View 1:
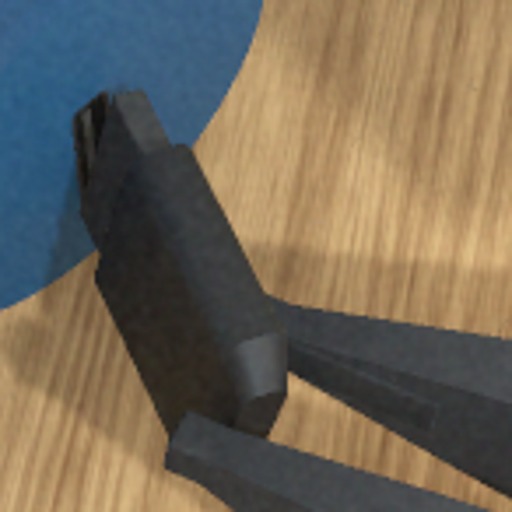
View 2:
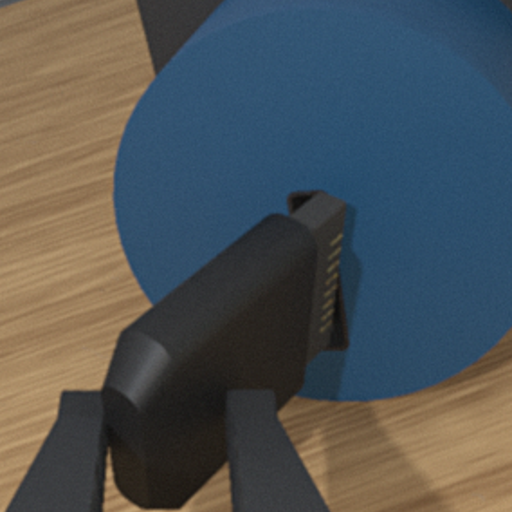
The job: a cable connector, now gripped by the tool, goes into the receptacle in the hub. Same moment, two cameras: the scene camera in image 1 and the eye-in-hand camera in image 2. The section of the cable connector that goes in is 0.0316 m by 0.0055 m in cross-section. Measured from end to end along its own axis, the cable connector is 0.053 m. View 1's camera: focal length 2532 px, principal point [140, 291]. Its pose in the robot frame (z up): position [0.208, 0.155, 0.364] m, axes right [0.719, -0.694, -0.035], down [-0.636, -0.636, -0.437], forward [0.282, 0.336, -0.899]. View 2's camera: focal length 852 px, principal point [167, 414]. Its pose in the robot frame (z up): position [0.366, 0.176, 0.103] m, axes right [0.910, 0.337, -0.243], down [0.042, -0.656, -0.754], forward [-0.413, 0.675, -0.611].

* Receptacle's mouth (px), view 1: [94, 156]
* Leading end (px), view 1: [110, 152]
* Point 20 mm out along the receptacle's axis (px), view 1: [184, 237]
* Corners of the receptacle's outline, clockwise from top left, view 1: [74, 116], [103, 92], [112, 193], [86, 216]
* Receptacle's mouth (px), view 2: [319, 275]
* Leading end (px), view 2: [324, 272]
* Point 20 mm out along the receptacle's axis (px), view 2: [293, 342]
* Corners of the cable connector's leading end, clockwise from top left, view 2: [319, 189], [347, 200], [329, 345], [305, 333]
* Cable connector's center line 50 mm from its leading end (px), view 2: [137, 441]
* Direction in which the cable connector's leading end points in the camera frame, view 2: [0.65, -0.58, 0.50]
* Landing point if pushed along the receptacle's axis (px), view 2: [327, 266]
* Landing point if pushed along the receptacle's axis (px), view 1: [101, 144]
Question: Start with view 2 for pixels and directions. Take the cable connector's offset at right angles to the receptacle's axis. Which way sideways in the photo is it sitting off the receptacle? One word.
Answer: right
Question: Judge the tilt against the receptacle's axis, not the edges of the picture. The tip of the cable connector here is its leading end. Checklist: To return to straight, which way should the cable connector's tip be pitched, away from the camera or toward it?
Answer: The tip should be pitched 8° away from the camera.
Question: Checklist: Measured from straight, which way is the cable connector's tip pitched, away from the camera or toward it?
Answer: The tip is pitched 8° toward the camera.
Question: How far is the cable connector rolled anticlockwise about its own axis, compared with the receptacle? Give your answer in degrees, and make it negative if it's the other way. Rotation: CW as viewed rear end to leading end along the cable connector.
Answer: -14
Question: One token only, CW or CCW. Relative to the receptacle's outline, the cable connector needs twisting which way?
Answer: CCW
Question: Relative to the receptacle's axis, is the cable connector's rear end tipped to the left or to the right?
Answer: Left
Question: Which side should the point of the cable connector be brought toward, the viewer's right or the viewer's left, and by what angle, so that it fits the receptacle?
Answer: The viewer's left, 19°
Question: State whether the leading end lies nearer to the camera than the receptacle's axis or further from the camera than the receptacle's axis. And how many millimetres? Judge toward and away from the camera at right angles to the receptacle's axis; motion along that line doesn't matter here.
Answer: Nearer, 2.4 mm
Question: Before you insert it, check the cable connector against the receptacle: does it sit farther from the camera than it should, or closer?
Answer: Closer
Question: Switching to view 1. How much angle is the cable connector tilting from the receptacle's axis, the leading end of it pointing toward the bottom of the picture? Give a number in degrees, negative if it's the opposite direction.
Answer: -19
